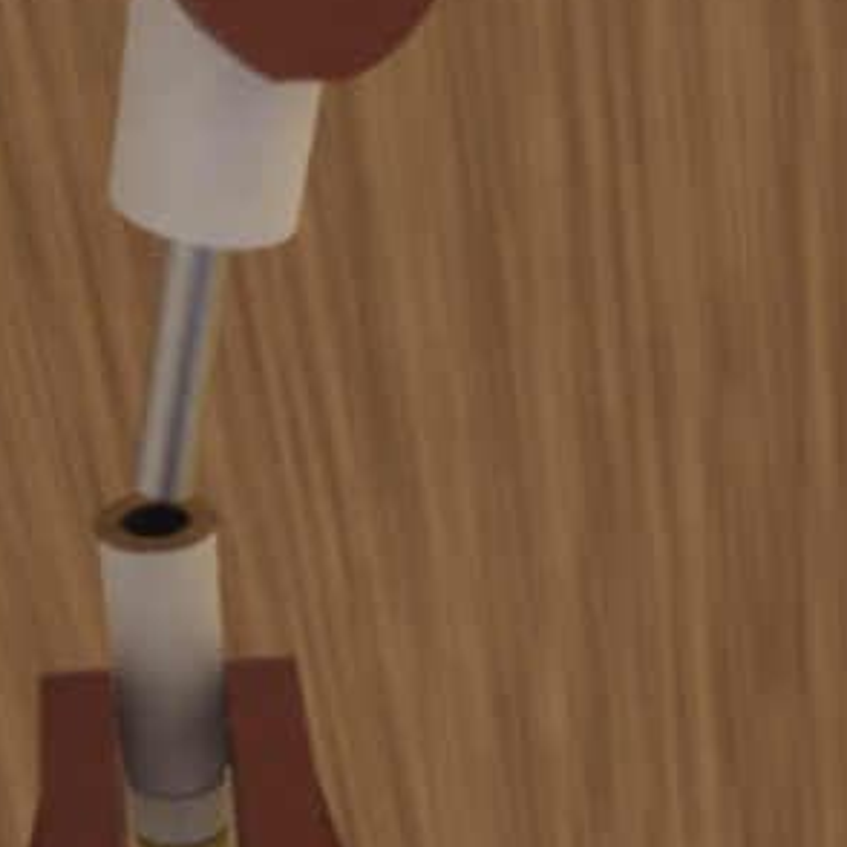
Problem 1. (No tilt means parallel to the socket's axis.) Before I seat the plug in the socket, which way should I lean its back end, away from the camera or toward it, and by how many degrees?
Away from the camera, by 3 degrees.

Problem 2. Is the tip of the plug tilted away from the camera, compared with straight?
Yes

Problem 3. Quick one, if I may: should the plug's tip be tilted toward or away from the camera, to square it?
Toward

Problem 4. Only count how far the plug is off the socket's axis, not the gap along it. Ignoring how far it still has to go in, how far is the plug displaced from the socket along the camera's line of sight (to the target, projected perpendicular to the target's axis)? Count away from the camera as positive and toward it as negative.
-1.4 mm

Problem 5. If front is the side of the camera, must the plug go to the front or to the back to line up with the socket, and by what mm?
To the back, 1.4 mm.

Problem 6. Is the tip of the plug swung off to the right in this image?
No.

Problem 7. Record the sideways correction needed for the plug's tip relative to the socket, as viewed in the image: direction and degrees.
Right, 11°
